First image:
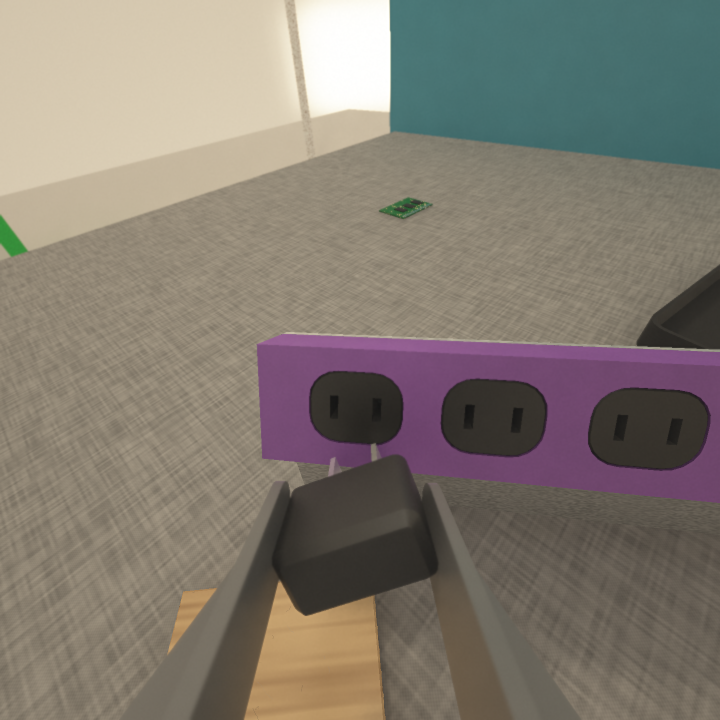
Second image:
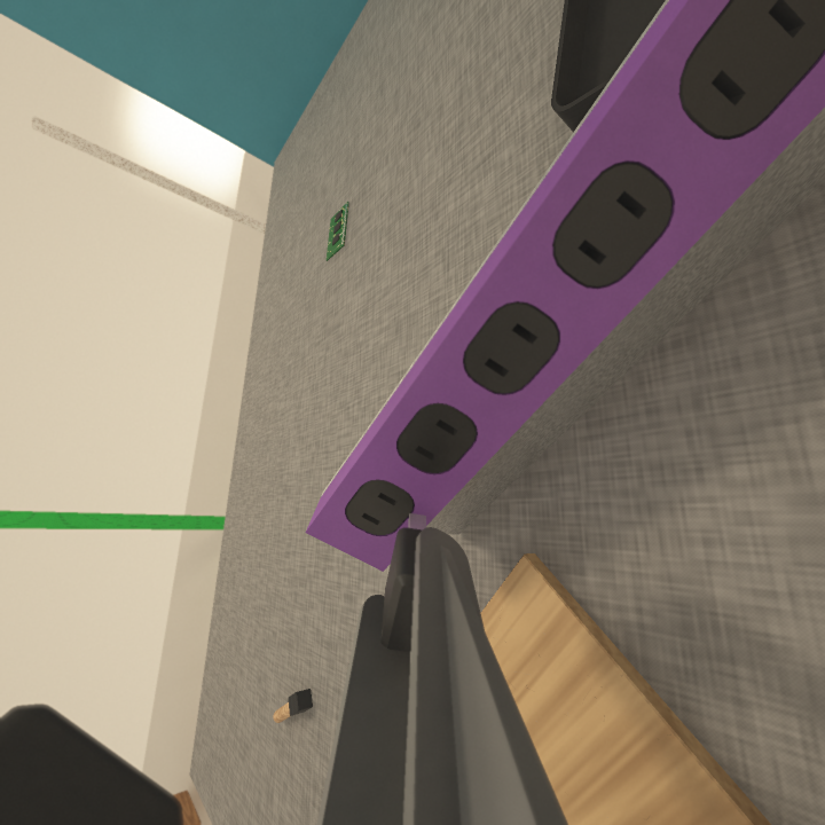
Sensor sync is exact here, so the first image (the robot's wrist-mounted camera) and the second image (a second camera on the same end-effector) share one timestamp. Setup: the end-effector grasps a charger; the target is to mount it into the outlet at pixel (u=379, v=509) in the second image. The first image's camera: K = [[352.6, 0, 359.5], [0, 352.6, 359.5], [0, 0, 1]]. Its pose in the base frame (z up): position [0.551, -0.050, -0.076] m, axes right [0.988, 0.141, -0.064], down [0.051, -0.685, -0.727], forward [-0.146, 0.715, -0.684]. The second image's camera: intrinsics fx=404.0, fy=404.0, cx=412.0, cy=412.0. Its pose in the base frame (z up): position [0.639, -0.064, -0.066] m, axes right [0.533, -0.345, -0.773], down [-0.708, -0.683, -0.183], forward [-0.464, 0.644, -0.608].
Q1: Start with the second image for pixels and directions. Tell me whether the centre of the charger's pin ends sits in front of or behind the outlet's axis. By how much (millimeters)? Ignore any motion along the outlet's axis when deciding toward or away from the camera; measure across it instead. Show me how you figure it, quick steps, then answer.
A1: The second image: leading end at [414, 528], outlet at [379, 509]
The first image: leading end at [356, 459], outlet at [355, 408]
Let g be the gap along the axis, d the offset away from the second image's camera, and s the offset to the right in the second image
s ≈ 14.5 mm
In the second image it looks 4.0 mm out along the axis: 0.7 g + 0.71 d - 0.05 s = 4.0
In the first image it looks 6.9 mm across the axis (right is positive): -0.68 d + 0.73 s = 6.9
Solving: g = 1.3 mm, d = 5.4 mm
Final answer: Behind, 5.4 mm

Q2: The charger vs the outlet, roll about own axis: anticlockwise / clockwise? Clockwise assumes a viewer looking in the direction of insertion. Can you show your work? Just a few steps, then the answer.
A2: Across its leading end, its midline runs from [406, 527] to [422, 529]
Matched to the outlet, that would run from [407, 525] to [421, 532]
So it's rolled about 22° anticlockwise
Final answer: Anticlockwise

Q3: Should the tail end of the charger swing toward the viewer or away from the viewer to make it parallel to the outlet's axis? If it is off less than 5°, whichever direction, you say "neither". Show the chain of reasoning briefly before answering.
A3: If it were straight, the charger would be seen about 46° from end-on
It's seen about 39° from end-on
Its tail end leans 46 - 39 = 7° toward the viewer, so its leading end points away from the viewer
Final answer: Away

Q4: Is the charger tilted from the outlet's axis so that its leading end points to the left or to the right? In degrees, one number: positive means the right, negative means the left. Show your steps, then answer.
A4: Leading end at [414, 528]
20 mm back along its center line: [414, 567]
If it were straight, that would be at [408, 572]
The difference has a component of 4.6 px to the right
At about 2.94 px/mm, that's 4.6 / 2.94 = 1.6 mm
Its tail end leans asin(1.6 / 20) = 5° that way, so its leading end points to the left
Final answer: -5

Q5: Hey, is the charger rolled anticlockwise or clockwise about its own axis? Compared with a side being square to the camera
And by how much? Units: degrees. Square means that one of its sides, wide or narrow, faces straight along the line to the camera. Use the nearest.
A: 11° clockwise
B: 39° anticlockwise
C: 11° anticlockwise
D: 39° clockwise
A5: A

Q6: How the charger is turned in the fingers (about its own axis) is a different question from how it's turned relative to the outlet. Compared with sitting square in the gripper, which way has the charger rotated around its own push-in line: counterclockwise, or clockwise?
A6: It has rotated counterclockwise, by 22 degrees.

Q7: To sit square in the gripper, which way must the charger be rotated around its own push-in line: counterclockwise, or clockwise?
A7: It must be rotated clockwise, by 22 degrees.

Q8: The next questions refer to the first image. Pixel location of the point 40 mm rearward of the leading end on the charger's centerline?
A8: [355, 567]

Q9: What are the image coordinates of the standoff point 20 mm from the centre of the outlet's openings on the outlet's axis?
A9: [341, 438]

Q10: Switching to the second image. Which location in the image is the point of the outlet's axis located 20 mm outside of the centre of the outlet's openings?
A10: [369, 550]

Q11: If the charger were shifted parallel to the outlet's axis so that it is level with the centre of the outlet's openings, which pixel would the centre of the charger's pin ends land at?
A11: [414, 526]

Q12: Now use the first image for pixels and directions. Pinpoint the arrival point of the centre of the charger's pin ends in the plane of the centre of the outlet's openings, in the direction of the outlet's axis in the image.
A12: [357, 457]

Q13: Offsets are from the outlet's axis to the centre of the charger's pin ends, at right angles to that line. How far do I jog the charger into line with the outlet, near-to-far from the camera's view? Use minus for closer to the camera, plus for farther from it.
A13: -14.3 mm

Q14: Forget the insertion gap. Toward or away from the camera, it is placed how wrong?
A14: Too far away from the camera
